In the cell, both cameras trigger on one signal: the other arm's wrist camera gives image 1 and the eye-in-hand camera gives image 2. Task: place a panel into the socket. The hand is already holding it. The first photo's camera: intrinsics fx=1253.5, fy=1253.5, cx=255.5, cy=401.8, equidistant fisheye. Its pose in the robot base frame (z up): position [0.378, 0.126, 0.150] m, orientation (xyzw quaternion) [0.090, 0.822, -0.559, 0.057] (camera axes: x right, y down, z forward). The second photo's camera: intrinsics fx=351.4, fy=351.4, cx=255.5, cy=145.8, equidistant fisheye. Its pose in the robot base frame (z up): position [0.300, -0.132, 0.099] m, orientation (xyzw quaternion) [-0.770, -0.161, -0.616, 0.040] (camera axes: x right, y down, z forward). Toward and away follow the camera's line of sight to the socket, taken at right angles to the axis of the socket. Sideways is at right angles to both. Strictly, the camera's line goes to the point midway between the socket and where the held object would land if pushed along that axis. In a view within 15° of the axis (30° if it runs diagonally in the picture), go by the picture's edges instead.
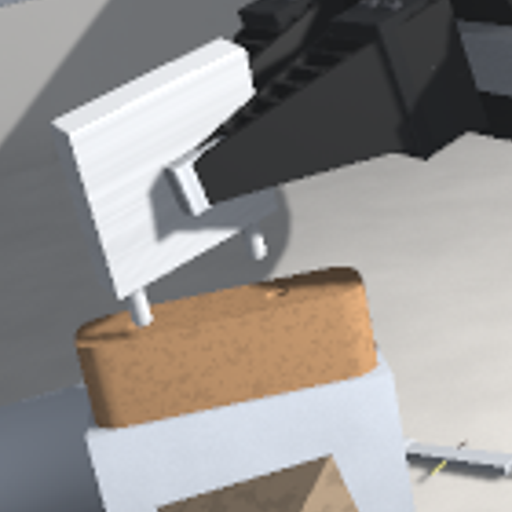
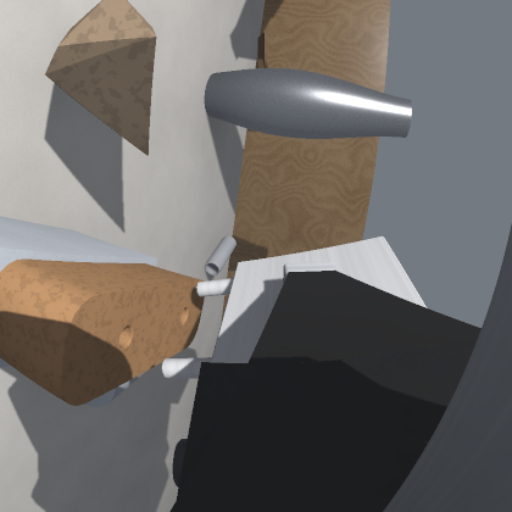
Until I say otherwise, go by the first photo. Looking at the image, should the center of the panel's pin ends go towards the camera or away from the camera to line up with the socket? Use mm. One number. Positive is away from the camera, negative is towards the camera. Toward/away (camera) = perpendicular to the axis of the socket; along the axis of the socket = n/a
+2
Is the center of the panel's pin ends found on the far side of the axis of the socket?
no
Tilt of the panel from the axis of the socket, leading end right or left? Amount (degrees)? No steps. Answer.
1.6° right
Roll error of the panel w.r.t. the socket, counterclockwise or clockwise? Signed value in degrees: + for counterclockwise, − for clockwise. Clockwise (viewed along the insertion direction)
+27.6
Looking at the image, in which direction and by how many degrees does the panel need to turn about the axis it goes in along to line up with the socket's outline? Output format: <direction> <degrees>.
clockwise 27.6
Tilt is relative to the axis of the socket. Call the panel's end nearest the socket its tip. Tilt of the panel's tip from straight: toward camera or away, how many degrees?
Away, 20.2°
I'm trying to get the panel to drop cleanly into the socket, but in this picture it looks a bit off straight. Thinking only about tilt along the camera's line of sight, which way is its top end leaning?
Toward the camera
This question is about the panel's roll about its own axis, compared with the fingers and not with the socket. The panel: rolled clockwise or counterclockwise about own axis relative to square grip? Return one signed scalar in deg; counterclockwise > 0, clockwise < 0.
-0.1
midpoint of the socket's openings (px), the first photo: [208, 308]
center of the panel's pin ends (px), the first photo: [200, 288]
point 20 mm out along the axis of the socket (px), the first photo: [190, 228]
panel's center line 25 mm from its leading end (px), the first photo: [178, 200]
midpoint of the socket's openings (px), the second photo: [160, 325]
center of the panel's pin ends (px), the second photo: [183, 323]
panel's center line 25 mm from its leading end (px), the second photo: [282, 314]
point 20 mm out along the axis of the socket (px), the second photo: [234, 348]
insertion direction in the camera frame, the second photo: [-0.96, -0.14, 0.24]
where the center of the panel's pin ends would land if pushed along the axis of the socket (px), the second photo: [162, 316]
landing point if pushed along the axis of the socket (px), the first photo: [206, 311]
